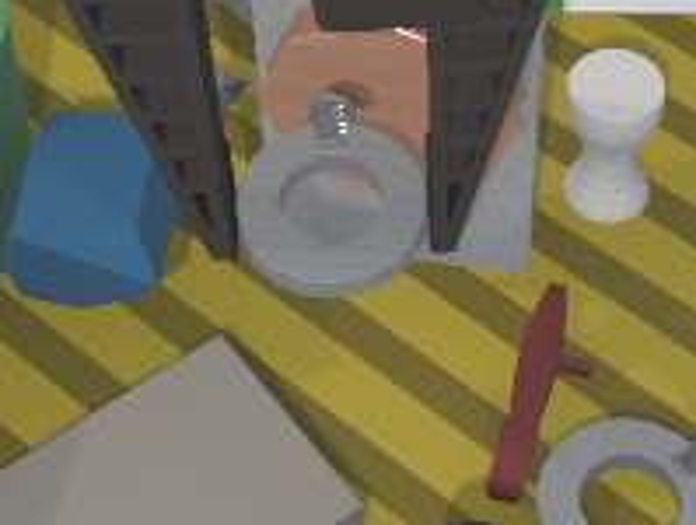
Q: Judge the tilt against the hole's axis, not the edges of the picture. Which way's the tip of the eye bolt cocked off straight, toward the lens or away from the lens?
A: Toward
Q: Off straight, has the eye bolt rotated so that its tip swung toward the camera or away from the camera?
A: Toward the camera
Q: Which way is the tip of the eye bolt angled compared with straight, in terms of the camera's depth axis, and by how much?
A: Toward the camera, 2°
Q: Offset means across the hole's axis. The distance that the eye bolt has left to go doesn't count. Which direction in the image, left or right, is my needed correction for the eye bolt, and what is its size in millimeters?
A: Right, 3.9 mm
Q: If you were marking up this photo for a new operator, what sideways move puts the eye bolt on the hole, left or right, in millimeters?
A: Right, 3.9 mm
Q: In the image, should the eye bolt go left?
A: No
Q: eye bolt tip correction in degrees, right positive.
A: 11
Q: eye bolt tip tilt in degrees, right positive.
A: -11
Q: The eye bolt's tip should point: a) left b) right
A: b
